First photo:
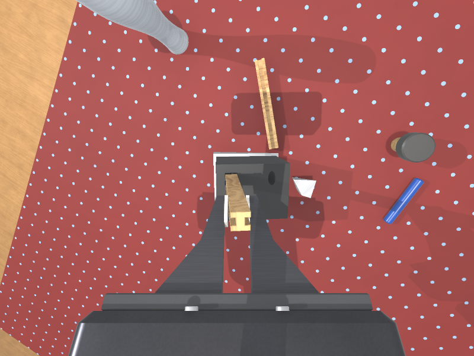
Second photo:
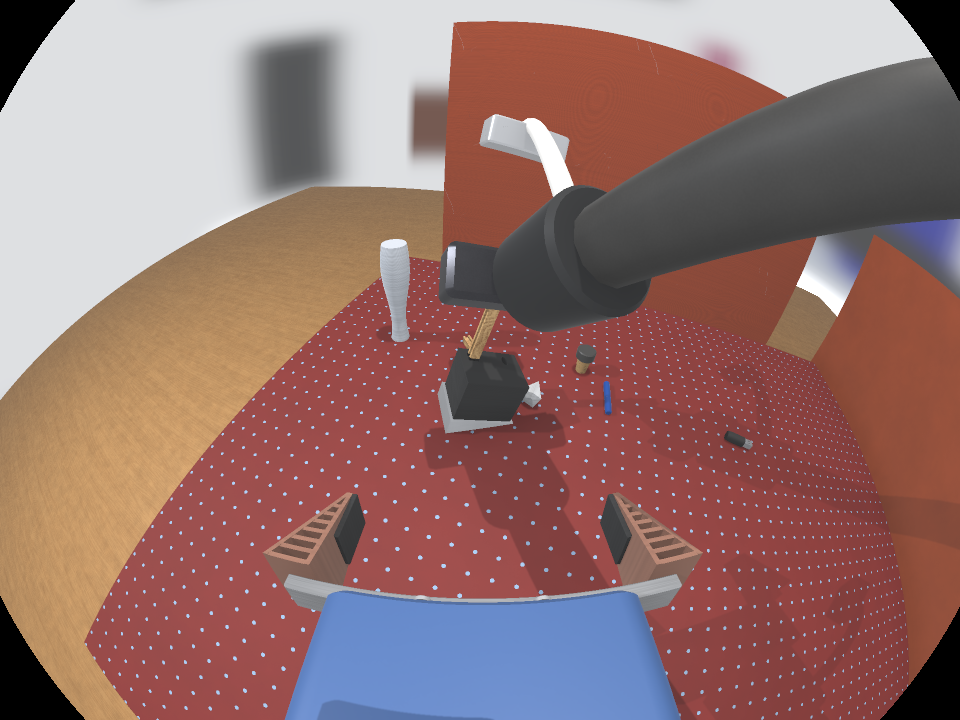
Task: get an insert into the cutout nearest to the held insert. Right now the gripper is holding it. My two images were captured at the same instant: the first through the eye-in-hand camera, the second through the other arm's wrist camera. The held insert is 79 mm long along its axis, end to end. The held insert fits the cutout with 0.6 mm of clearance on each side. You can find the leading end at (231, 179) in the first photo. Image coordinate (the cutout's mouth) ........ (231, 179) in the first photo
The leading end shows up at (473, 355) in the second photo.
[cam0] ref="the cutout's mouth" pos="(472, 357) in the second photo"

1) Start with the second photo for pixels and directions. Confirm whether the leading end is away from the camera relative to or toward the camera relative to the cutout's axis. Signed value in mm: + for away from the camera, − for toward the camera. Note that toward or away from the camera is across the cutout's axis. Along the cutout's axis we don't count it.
-0.2

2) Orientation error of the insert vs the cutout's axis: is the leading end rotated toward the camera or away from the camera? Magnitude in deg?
0 deg
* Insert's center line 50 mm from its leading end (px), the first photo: (235, 200)
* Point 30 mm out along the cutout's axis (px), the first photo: (233, 189)
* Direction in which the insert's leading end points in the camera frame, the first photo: [-0.08, -0.22, 0.97]
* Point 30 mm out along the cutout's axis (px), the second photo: (484, 330)
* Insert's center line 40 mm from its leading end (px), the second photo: (488, 318)
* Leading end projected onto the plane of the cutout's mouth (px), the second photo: (472, 357)
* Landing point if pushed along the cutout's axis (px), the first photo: (231, 179)
